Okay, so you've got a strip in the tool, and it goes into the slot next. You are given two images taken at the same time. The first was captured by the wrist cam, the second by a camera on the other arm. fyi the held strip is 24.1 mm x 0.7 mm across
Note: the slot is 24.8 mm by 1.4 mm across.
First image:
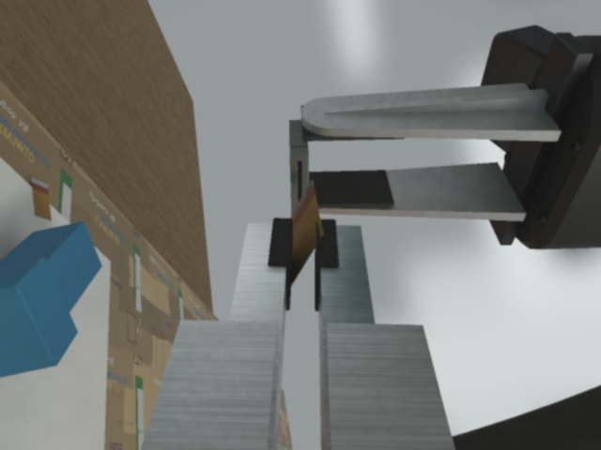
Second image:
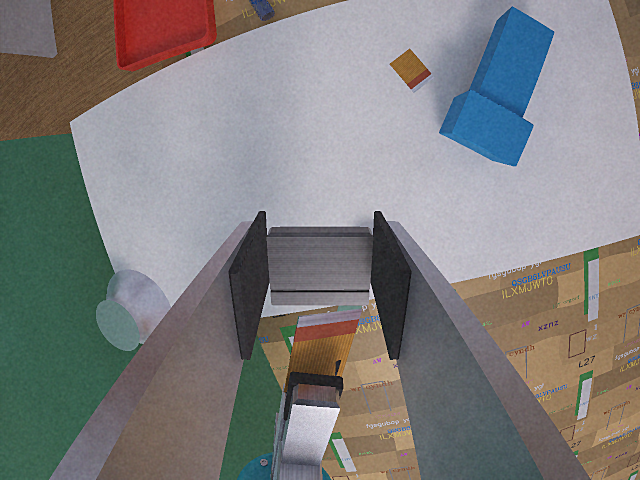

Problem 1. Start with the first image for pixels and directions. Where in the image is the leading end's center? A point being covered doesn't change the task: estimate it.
(296, 207)
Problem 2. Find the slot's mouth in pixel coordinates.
(299, 189)
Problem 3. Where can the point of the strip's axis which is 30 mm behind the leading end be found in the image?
(303, 256)
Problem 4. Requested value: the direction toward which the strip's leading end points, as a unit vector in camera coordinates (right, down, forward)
[-0.09, -0.54, 0.84]
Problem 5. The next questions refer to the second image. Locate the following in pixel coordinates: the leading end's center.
(331, 312)
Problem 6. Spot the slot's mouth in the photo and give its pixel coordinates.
(319, 300)
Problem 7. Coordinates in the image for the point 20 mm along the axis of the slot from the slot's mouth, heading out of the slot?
(319, 348)
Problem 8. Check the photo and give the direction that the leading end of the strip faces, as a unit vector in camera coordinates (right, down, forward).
[0.19, -0.92, -0.34]
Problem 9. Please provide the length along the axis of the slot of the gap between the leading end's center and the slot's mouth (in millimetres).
5 mm
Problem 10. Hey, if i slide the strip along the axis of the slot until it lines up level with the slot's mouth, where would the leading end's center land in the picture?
(332, 298)
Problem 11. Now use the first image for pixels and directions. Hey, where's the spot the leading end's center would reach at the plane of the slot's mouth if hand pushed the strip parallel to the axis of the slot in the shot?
(296, 197)
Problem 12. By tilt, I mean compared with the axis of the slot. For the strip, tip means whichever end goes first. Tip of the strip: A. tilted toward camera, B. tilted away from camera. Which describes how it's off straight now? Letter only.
B
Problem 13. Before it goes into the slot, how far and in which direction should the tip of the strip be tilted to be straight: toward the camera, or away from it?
11° toward the camera
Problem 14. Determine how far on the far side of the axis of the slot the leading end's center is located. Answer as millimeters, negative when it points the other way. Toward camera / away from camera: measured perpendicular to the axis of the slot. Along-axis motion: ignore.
4
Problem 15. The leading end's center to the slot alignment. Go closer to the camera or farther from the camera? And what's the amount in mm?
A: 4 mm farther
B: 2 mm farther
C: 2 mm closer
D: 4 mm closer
D
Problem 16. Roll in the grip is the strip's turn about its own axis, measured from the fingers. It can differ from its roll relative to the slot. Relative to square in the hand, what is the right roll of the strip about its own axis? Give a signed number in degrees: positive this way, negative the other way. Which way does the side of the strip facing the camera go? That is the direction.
26
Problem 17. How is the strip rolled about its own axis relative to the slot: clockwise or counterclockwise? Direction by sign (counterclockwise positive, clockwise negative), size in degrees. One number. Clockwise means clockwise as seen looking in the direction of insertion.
-27
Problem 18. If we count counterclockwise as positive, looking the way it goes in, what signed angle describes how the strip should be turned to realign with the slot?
27°
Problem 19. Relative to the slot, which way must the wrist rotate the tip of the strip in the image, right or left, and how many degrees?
Right, 3 degrees
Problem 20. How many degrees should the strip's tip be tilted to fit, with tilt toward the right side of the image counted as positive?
3°
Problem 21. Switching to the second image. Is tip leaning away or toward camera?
away
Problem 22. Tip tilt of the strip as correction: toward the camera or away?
As correction, the tip should be tilted 3° toward the camera.
